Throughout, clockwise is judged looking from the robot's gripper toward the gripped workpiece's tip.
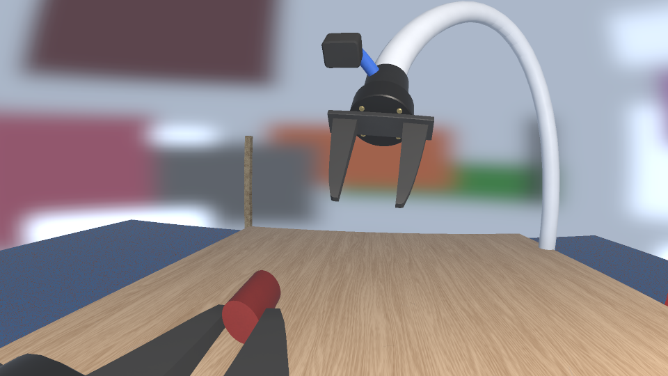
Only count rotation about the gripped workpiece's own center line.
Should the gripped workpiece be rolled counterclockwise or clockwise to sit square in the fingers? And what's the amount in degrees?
21° clockwise

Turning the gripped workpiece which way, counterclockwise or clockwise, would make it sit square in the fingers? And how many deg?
21° clockwise
